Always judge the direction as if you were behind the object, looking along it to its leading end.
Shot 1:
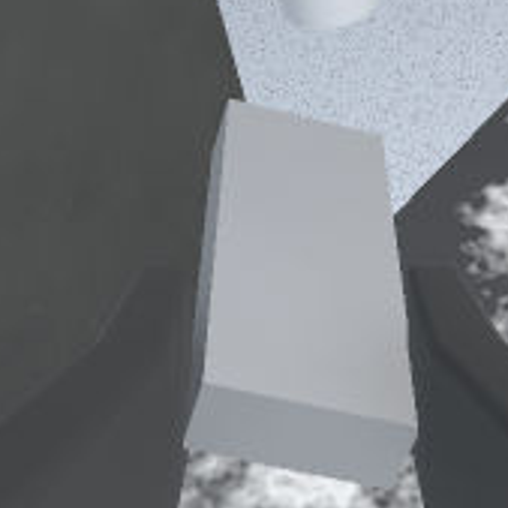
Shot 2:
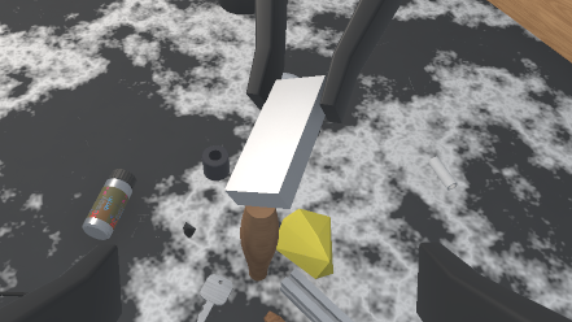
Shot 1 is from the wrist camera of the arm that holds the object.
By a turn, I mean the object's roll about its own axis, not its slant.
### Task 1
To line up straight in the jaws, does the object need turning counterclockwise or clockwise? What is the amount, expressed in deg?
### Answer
Counterclockwise, 17 degrees

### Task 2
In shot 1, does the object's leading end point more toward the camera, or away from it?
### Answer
Away

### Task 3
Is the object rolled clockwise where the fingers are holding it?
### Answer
Yes
